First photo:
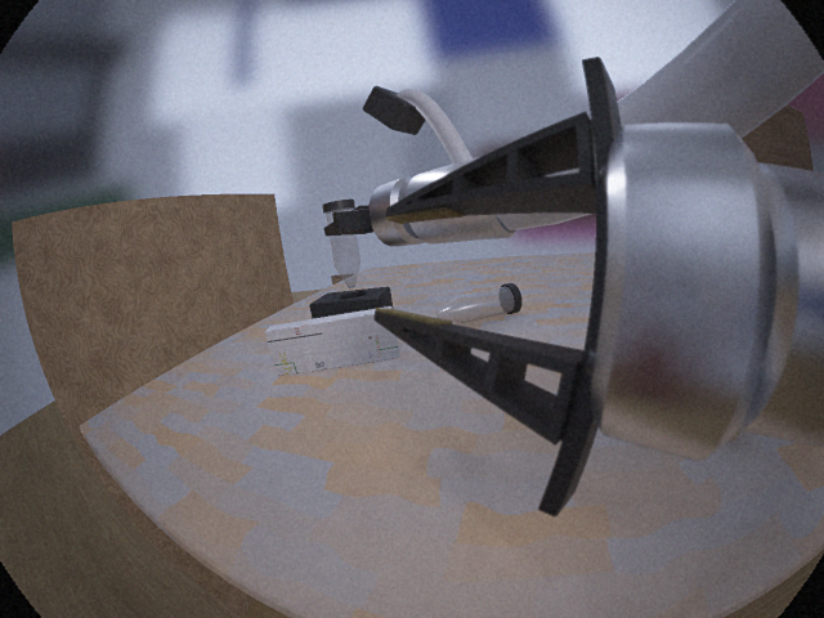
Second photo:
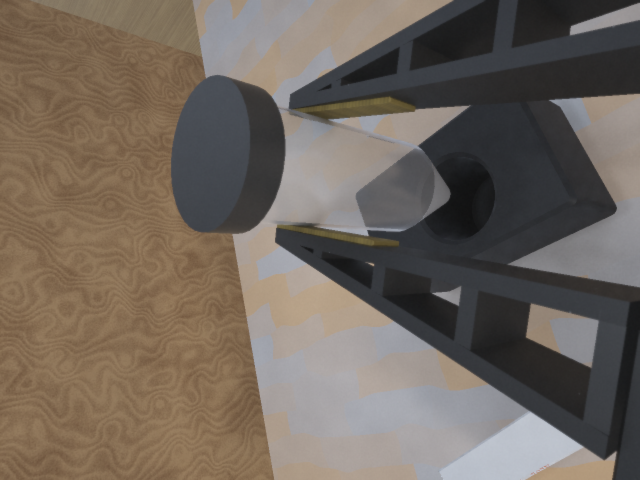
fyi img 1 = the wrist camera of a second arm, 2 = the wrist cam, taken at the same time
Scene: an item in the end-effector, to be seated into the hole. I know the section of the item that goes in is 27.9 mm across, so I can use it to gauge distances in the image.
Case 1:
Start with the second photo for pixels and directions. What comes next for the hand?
It's lined up and straight, so slide it straight in.
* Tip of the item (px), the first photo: (351, 287)
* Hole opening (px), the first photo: (352, 295)
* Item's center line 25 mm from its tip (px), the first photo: (347, 264)
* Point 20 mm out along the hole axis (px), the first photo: (349, 276)
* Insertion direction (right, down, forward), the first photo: [0.13, 0.95, 0.27]
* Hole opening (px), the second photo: (453, 198)
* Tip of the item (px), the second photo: (441, 194)
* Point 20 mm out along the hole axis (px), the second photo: (420, 193)
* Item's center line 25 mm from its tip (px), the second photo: (396, 187)
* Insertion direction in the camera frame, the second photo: [0.72, 0.03, 0.69]
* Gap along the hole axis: 9 mm
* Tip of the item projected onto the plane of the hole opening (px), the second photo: (454, 196)
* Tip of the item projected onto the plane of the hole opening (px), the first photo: (353, 295)

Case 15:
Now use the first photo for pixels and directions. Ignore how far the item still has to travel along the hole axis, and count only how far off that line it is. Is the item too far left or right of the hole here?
right

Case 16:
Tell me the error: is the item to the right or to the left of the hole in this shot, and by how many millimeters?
To the right, 1 millimeter
